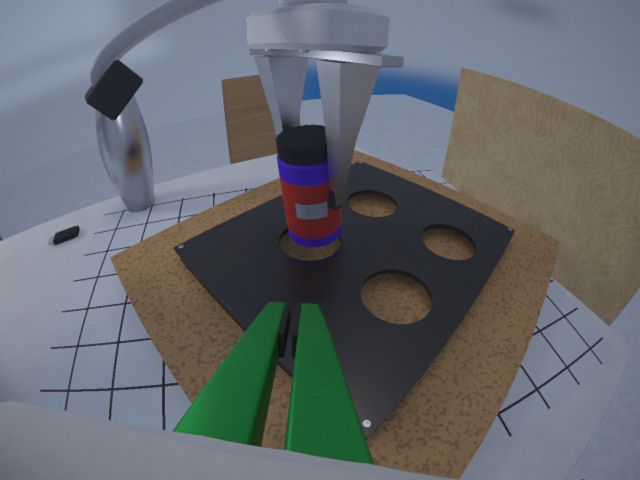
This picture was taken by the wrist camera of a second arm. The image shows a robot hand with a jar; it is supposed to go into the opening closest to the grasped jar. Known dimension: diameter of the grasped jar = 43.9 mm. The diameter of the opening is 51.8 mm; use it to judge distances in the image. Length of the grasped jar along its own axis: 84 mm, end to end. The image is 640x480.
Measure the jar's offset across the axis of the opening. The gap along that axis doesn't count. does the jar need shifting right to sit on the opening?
no

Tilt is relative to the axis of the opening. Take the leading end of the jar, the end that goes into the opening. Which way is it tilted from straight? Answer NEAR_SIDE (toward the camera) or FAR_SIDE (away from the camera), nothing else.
FAR_SIDE

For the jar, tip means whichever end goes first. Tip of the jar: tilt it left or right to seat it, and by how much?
Left by 5°

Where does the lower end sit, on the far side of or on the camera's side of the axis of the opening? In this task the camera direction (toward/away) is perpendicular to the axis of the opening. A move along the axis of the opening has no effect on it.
Far side

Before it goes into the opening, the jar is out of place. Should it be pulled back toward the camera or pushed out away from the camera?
Pulled back
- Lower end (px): (315,230)
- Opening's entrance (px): (310,239)
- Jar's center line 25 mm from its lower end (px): (313,206)
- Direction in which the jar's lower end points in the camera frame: [0.06, 0.73, 0.68]
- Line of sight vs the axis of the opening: 52°
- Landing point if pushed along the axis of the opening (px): (315,236)
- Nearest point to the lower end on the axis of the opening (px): (310,233)
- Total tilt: 7°
